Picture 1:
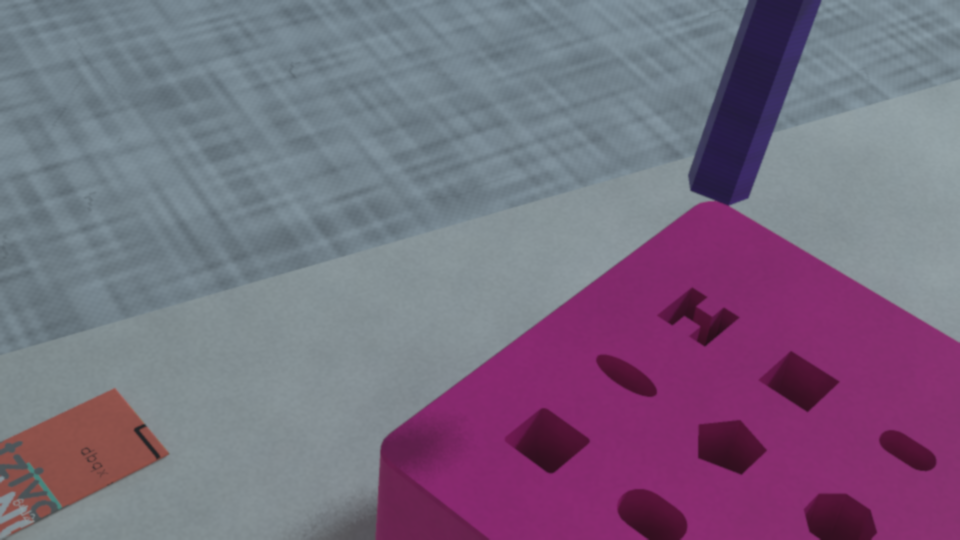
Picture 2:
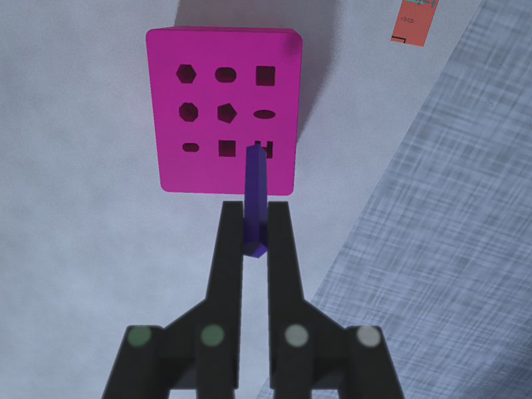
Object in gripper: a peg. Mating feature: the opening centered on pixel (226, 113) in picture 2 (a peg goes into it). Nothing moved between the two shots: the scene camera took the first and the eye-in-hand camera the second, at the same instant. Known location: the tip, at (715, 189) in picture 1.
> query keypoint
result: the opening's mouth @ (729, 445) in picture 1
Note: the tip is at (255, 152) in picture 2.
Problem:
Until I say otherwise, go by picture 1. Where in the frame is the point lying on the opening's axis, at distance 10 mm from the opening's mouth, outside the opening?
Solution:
(744, 392)

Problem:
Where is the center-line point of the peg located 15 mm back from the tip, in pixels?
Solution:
(755, 77)

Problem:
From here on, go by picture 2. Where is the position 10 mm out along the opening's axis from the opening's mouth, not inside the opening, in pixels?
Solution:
(223, 118)

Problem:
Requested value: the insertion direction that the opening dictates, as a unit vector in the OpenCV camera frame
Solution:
[0.03, -0.44, 0.90]

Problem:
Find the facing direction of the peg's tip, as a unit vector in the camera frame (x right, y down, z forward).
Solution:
[-0.01, -0.69, 0.72]

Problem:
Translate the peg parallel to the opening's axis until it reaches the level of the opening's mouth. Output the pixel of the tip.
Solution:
(258, 131)

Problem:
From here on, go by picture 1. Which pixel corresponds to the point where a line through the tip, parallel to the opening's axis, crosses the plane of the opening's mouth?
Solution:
(675, 357)

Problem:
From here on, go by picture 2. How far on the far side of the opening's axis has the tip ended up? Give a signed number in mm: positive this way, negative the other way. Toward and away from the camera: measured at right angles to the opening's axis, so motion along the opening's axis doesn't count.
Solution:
3

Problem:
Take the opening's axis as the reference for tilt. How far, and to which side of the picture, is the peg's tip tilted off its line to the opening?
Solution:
7.4° to the left

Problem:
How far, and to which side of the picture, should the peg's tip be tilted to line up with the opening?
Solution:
7.4° to the right

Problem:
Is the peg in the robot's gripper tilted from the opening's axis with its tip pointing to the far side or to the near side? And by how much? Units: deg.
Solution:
16.3° to the near side
